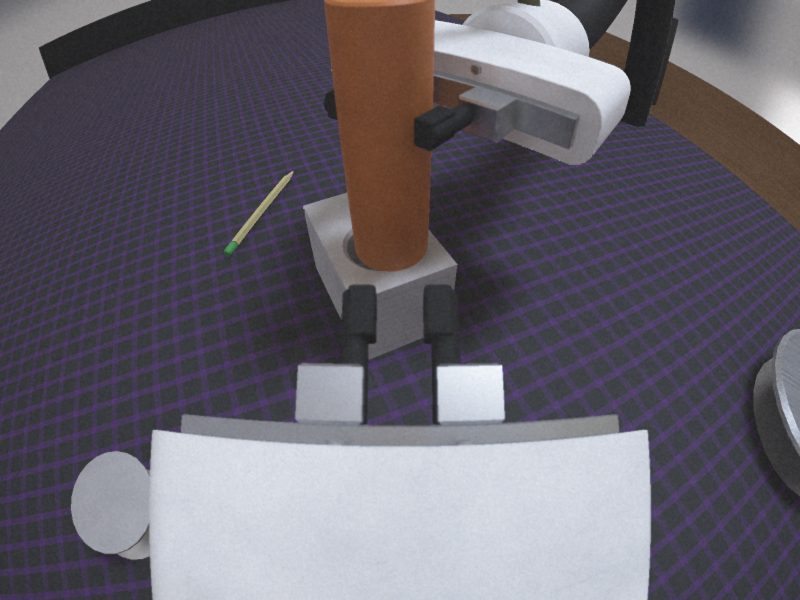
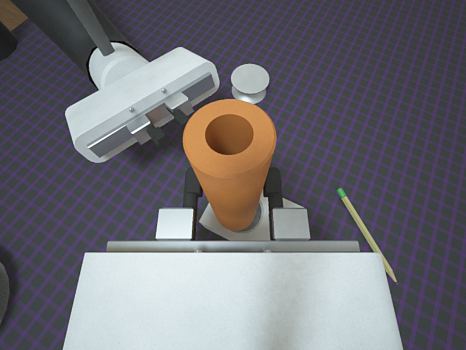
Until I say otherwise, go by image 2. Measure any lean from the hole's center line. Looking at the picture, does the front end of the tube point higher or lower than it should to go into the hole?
lower
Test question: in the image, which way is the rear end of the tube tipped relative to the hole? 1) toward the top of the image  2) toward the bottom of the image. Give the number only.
1
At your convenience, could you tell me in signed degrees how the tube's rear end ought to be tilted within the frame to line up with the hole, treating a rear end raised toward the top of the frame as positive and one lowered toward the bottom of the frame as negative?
-3°
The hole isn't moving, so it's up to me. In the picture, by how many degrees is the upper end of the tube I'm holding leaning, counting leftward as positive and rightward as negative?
2°
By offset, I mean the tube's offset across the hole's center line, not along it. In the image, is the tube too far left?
Yes
